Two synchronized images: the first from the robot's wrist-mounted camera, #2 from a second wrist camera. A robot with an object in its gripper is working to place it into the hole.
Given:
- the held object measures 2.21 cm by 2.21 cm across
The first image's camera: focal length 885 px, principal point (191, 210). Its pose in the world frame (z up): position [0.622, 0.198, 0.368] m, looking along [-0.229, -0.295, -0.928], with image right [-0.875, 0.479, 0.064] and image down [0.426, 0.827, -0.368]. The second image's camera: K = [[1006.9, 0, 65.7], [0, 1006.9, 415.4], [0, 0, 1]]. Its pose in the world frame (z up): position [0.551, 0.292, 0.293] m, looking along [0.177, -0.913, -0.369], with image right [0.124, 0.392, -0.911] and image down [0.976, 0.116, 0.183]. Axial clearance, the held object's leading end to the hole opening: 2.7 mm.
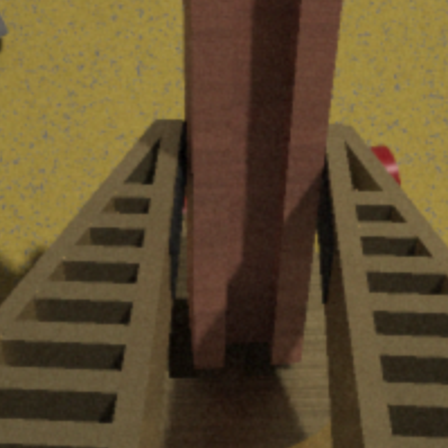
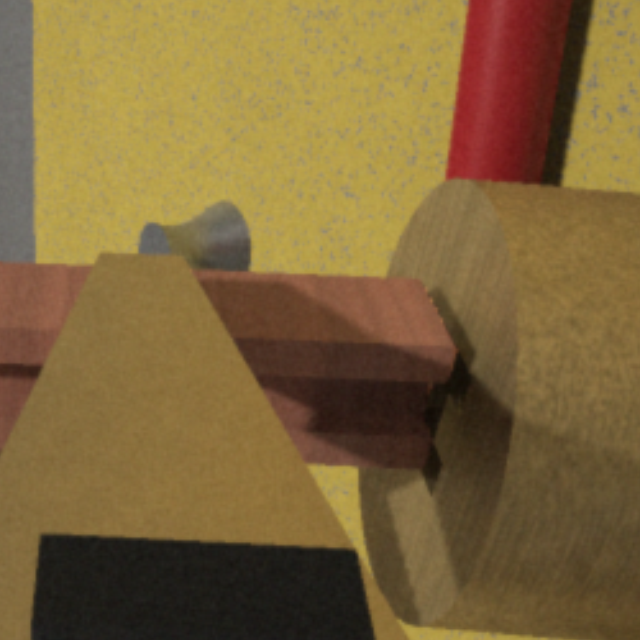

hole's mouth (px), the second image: (433, 399)
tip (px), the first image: (241, 327)
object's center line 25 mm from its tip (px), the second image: (266, 365)
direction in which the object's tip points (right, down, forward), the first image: [0.01, 0.75, 0.66]
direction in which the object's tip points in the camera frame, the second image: [1.00, 0.05, -0.04]
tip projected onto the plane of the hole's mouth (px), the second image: (441, 374)
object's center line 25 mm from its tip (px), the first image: (245, 243)

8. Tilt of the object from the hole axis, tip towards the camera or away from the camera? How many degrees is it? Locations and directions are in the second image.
1° towards
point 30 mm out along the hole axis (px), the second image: (247, 383)

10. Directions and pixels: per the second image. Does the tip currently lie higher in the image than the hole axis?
yes

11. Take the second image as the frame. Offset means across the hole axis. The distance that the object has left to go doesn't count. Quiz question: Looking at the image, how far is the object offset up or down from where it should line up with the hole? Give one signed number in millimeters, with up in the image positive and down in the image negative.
+4 mm
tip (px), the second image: (424, 372)
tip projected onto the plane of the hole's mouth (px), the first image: (240, 335)

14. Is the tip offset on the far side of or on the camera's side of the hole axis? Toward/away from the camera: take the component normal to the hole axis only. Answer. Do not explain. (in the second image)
camera's side
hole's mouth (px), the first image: (217, 335)

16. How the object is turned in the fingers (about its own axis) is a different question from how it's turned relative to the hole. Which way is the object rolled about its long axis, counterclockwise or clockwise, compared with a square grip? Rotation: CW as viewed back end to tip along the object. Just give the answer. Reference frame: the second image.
counterclockwise

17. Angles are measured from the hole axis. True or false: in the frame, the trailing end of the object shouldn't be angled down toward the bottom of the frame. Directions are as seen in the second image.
True

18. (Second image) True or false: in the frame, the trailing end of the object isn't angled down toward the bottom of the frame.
False
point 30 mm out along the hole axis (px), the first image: (226, 234)
